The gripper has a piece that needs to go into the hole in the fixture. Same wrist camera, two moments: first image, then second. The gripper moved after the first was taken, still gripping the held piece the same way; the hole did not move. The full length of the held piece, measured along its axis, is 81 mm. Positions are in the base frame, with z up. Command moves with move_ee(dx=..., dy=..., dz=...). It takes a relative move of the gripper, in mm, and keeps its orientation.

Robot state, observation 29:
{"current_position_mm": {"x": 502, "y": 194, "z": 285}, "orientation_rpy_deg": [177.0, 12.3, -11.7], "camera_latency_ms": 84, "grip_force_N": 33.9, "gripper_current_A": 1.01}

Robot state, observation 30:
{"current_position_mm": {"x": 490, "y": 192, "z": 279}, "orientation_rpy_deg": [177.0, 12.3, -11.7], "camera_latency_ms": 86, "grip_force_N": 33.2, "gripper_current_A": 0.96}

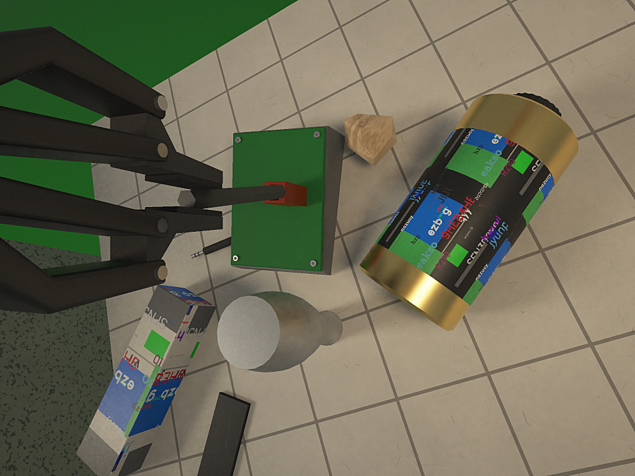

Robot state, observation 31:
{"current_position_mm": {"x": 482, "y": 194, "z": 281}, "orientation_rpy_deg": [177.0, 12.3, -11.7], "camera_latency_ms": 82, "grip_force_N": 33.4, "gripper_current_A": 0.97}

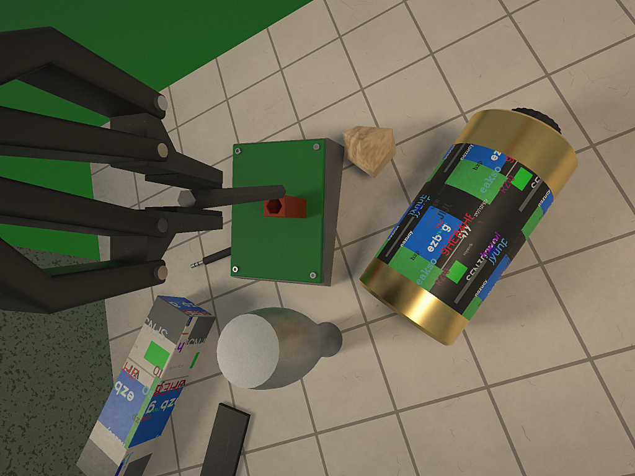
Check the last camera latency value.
82 ms
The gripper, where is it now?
{"x": 482, "y": 194, "z": 281}
